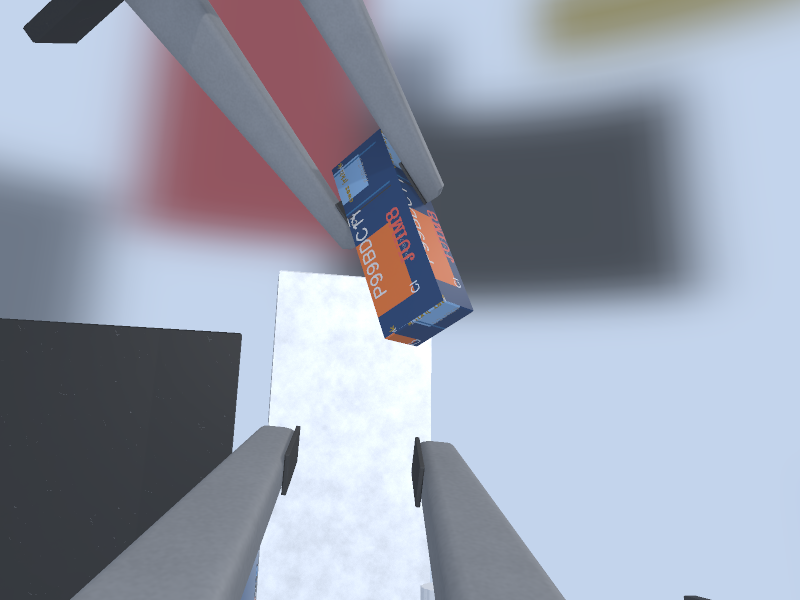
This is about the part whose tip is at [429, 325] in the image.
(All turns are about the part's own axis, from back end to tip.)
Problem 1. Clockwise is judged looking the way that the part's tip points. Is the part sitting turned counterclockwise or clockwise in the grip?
Clockwise
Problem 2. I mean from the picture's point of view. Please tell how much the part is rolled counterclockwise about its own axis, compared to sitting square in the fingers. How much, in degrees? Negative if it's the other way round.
9.0
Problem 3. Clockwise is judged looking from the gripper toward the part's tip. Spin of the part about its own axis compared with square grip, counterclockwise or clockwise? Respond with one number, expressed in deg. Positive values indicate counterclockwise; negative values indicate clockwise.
-9.0
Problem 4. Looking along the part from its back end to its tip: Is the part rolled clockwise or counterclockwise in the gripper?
Clockwise
